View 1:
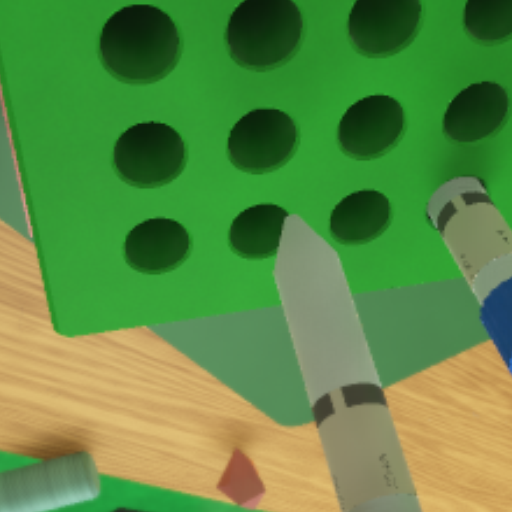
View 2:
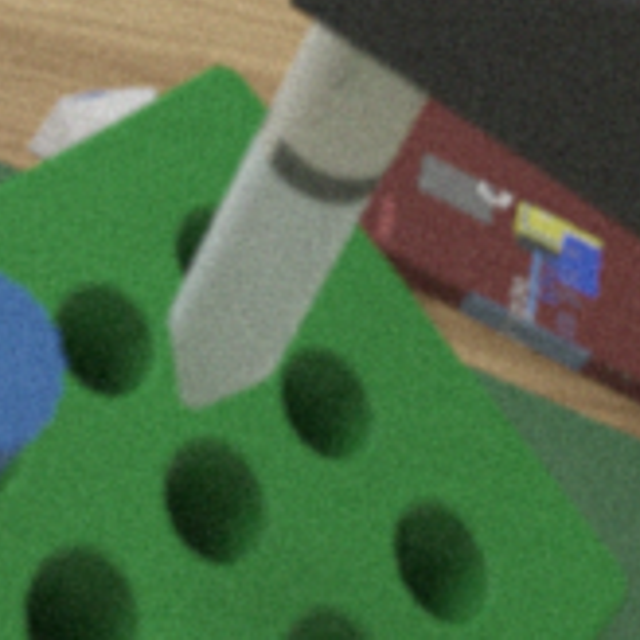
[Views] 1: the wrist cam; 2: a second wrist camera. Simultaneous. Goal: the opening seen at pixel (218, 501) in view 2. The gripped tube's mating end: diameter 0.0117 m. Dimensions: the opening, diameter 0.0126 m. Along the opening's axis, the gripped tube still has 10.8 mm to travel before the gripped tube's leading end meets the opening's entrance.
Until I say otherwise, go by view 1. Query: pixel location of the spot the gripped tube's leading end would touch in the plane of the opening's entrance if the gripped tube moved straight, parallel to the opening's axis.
[277, 184]
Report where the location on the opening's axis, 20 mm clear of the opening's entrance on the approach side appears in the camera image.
[291, 208]
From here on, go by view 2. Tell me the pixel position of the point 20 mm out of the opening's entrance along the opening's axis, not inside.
[311, 426]
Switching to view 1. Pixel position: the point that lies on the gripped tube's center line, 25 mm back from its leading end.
[327, 335]
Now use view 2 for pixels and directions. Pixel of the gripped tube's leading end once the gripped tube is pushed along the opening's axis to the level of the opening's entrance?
[147, 436]
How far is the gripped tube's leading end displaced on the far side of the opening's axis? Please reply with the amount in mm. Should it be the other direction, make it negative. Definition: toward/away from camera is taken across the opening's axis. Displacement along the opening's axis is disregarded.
-2.8
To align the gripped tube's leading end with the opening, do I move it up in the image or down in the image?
Down
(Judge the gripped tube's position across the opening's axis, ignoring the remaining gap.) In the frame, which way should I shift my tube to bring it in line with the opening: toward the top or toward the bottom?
bottom
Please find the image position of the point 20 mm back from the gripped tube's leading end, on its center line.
[256, 274]
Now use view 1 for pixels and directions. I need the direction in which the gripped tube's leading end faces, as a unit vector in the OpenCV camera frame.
[-0.22, -0.86, 0.46]
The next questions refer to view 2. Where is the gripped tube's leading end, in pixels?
[192, 395]
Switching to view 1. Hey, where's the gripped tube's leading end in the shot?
[291, 219]
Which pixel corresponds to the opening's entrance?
[263, 141]
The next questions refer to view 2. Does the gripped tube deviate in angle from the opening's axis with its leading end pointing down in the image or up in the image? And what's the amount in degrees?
13 degrees down
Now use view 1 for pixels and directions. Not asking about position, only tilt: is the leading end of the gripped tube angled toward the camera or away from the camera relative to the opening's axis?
Toward
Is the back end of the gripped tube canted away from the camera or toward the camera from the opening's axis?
Away
